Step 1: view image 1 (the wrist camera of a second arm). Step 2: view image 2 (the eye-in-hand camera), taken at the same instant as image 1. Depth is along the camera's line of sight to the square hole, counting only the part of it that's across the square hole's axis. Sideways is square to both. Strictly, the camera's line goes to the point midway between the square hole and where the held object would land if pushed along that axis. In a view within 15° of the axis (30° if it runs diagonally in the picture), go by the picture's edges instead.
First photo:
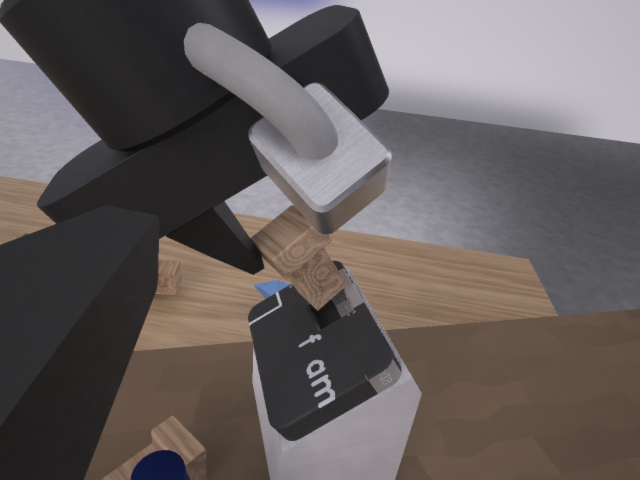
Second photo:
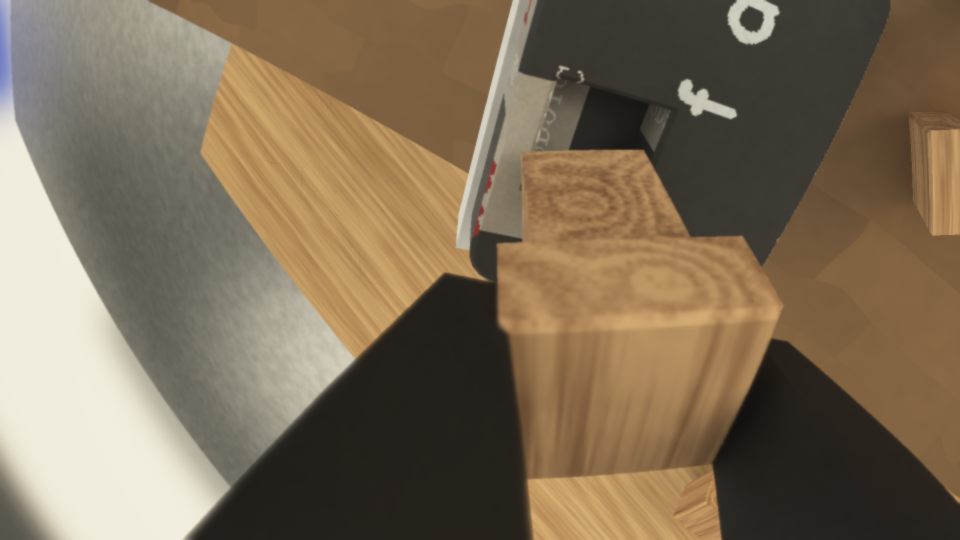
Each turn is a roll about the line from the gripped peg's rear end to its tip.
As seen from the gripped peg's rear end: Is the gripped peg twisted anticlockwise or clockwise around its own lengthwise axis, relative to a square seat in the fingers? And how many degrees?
Anticlockwise, 17°
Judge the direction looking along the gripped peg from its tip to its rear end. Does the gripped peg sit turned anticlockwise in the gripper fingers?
No
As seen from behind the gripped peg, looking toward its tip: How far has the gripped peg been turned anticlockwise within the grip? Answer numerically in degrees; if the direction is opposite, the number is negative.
17
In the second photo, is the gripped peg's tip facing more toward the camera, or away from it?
Away
